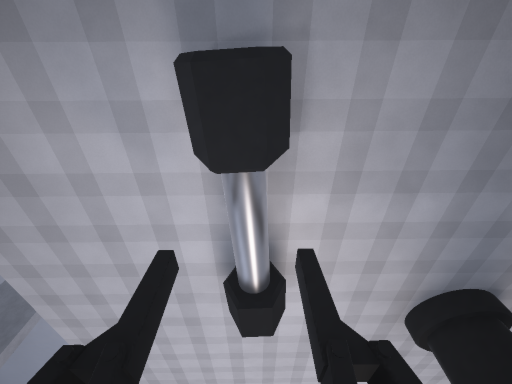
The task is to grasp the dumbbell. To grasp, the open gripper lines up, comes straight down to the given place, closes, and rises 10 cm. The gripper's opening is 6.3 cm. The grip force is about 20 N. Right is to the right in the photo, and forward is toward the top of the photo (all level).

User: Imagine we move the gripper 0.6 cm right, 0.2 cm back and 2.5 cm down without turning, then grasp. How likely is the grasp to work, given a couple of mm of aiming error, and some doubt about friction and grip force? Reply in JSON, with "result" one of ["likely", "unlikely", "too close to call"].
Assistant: {"result": "too close to call"}

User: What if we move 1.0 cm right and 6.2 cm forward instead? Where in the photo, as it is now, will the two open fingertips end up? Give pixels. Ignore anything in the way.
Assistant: (170, 147) and (338, 146)

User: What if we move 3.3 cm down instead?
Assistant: (191, 219) and (287, 218)

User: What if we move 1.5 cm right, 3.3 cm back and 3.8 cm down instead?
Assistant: (219, 249) and (302, 248)

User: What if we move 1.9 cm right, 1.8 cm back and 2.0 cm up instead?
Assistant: (209, 316) and (336, 314)

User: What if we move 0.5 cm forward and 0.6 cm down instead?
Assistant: (178, 243) and (295, 242)

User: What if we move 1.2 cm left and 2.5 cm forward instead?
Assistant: (139, 224) and (275, 222)

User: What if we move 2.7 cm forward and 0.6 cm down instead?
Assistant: (169, 212) and (299, 211)
